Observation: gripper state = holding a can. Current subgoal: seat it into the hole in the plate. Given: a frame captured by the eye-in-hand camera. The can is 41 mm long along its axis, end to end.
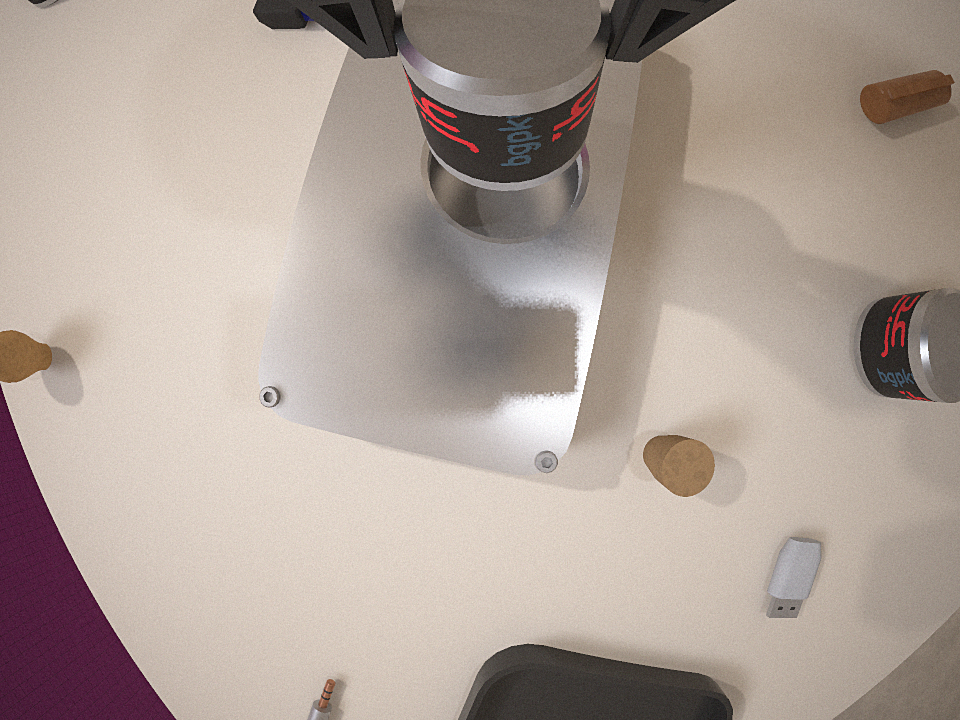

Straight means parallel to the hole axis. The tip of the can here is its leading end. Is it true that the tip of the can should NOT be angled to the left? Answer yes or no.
no
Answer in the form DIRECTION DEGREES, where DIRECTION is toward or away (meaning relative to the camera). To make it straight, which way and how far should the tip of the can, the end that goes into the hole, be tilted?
away 7
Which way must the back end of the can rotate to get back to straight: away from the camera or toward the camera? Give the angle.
Toward the camera, 7°
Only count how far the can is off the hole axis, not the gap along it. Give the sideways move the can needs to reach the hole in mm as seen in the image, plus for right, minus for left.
+1.1 mm
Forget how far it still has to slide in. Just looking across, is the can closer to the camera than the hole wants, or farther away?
farther away
